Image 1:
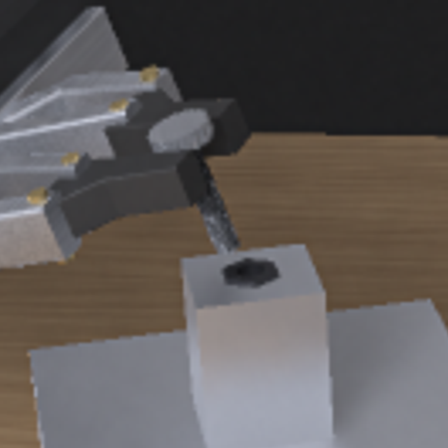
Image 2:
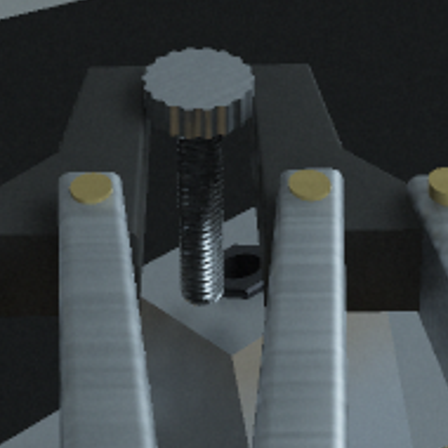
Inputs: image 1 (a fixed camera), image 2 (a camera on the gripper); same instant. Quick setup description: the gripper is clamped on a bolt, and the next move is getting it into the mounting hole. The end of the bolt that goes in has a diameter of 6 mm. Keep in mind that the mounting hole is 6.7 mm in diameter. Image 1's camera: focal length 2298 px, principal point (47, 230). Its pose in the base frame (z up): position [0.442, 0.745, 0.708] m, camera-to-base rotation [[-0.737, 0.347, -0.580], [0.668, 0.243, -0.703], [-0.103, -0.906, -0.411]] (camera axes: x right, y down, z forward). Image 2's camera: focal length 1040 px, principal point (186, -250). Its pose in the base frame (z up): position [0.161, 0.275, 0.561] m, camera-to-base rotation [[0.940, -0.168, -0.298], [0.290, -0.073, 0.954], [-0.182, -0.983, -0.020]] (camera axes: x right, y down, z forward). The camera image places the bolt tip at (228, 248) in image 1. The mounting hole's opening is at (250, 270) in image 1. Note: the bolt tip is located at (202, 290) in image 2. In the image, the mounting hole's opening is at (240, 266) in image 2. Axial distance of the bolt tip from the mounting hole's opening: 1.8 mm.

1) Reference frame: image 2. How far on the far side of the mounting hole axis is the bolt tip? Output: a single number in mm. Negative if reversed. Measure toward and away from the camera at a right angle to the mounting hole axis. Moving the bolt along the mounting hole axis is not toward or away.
-7.7

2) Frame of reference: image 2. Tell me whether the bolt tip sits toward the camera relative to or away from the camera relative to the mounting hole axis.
toward

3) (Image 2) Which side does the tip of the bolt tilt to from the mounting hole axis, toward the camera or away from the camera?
away

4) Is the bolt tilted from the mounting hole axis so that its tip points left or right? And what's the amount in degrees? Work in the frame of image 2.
left, 8 degrees
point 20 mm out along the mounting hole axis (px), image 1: (244, 188)
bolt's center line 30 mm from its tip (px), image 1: (182, 136)
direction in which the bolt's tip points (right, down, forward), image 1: [0.38, 0.84, 0.40]
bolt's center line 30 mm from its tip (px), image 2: (198, 96)
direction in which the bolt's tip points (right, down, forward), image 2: [0.02, 0.97, 0.25]
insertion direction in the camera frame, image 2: [0.18, 0.98, 0.02]
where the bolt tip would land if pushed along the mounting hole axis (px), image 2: (204, 303)
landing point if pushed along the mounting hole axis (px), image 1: (229, 255)
